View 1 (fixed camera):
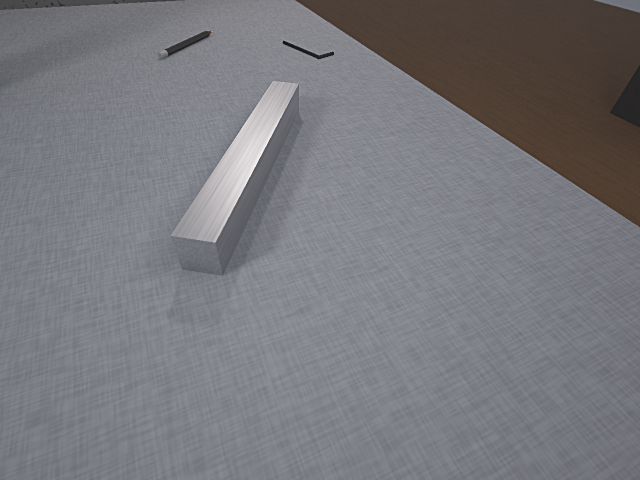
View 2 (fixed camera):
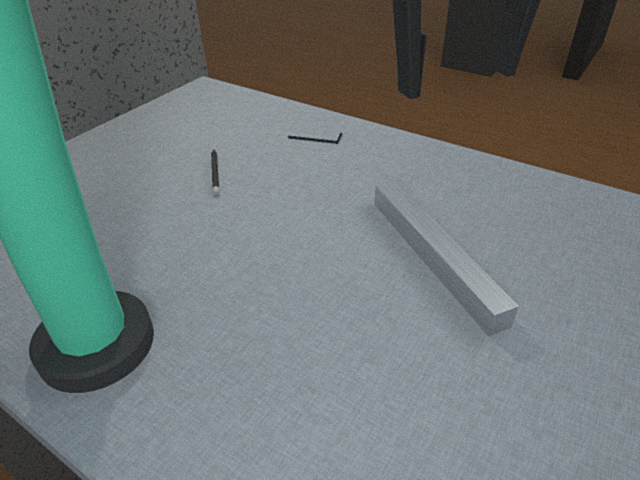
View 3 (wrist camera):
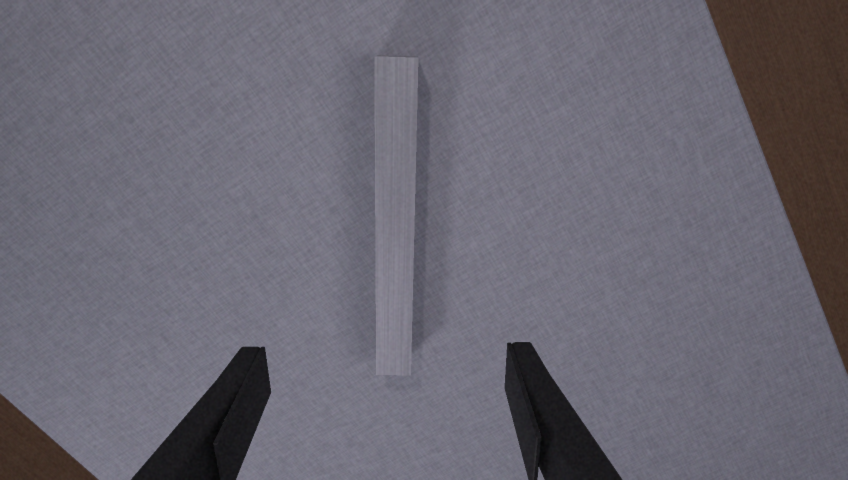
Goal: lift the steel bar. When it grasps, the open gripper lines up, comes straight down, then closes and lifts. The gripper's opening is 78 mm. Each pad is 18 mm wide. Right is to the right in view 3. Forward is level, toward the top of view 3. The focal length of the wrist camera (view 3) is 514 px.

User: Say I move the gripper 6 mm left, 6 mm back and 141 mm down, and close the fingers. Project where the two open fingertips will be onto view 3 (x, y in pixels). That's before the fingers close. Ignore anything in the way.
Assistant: [323, 235] and [455, 233]

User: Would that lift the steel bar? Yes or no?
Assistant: No

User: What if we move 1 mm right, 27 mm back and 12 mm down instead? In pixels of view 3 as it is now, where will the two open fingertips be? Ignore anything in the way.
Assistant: [287, 411] and [497, 407]

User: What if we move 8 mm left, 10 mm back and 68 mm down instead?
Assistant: [291, 299] and [461, 297]
